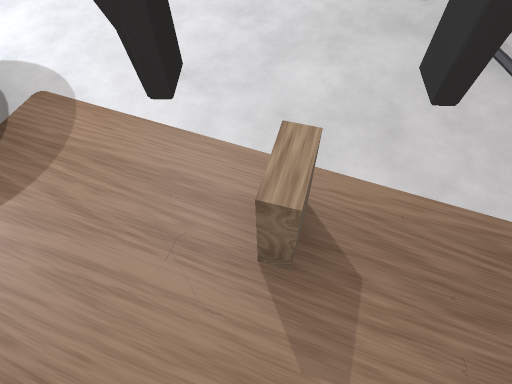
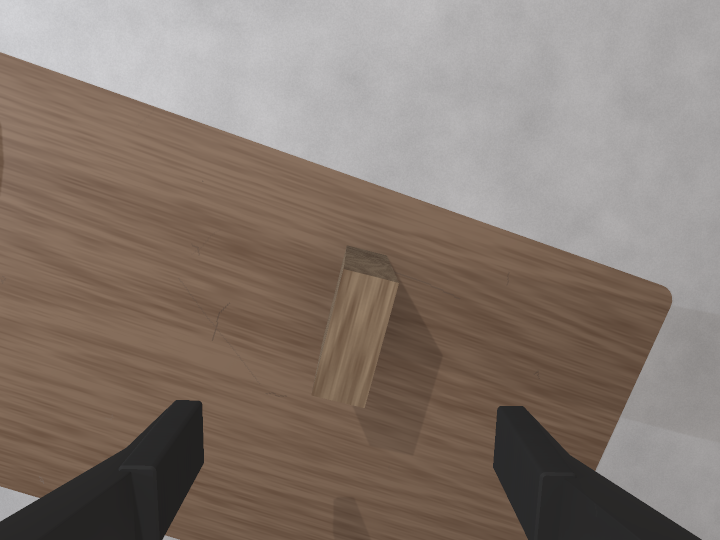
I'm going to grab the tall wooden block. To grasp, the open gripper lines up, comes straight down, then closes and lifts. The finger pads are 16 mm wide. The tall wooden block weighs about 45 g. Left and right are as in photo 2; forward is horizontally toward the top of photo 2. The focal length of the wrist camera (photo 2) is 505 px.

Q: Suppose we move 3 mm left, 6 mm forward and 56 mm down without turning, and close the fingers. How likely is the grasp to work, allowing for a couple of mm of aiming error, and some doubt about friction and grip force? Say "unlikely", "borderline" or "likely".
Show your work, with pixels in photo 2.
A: Open fingertips: (239, 345) and (448, 349)
Their height above the table: 68 mm
Way in: clear.
The fingers overlap it by 3 mm from their tips.
Width at the pads: 24 mm
Once gripped, the pads press on it head-on.
Weight: about 45 g
Center of mass: (354, 315), 4 mm horizontally from the middle of where it's gripped
The pads can hold that.
Answer: likely

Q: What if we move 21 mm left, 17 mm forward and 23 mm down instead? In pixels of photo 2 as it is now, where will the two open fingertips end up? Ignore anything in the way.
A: (155, 345) and (410, 350)

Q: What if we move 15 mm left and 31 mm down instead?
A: (185, 387) and (423, 392)

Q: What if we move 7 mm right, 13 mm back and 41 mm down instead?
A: (259, 410) and (481, 414)

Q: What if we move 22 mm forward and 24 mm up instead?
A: (165, 393) and (529, 400)

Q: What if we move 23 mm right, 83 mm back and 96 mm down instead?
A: (317, 494) and (479, 496)

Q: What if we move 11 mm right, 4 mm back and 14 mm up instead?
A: (232, 473) and (552, 478)

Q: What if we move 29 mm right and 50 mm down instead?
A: (323, 365) and (536, 369)

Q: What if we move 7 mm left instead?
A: (177, 432) and (468, 437)
